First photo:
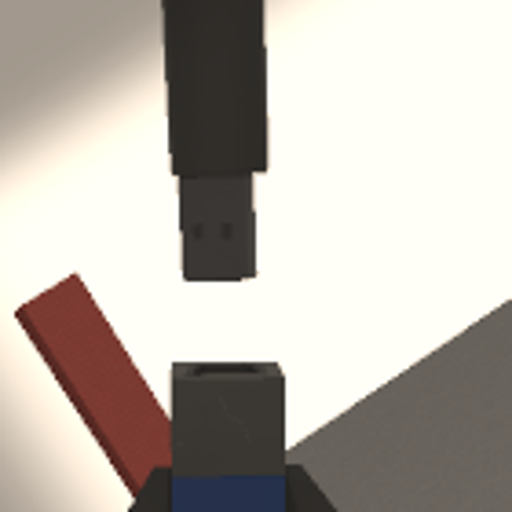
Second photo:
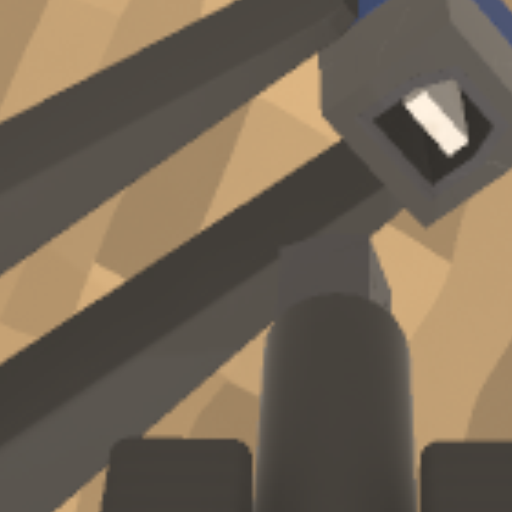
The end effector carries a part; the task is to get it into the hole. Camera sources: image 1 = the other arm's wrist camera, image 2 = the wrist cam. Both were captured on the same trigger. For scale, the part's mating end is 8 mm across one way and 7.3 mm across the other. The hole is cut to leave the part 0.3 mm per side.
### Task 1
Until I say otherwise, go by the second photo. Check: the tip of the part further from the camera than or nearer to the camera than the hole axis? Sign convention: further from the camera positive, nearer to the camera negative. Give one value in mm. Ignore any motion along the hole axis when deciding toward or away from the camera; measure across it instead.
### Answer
5.8
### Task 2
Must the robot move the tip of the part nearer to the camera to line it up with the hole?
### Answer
Yes
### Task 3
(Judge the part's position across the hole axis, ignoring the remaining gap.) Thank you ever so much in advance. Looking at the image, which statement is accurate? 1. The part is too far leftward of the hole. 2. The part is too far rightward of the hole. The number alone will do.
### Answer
1
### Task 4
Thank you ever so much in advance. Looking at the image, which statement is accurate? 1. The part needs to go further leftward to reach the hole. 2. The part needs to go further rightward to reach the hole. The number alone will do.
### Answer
2
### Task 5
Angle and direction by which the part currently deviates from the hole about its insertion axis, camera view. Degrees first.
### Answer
19.2° clockwise
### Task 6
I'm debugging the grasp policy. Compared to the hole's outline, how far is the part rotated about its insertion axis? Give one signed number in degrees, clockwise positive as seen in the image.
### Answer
19.2°
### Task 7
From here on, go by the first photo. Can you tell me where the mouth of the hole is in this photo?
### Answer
x=226, y=369
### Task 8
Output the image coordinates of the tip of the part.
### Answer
x=223, y=277
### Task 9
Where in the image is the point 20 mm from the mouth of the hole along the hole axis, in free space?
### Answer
x=224, y=216
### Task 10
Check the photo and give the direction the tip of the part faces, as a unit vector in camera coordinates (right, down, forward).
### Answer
[0.03, 0.96, 0.27]
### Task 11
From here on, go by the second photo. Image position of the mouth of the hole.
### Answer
x=437, y=128
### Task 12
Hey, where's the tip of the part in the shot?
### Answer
x=338, y=273
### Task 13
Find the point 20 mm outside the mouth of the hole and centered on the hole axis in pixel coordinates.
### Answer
x=455, y=246
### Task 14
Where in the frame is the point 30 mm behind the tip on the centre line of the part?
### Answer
x=335, y=493
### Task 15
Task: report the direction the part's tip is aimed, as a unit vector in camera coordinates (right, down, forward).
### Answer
[-0.02, -0.47, 0.88]
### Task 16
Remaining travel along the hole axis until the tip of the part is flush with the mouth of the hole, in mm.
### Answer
12.9 mm
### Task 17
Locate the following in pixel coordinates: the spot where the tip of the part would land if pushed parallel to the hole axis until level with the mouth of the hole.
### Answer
x=333, y=196
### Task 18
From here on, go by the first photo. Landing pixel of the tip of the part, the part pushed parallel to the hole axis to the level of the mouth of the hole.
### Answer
x=224, y=383
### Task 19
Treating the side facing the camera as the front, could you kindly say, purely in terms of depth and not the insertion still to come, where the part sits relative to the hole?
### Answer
In front of it
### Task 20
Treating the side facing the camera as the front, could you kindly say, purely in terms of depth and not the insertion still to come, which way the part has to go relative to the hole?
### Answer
Toward the back
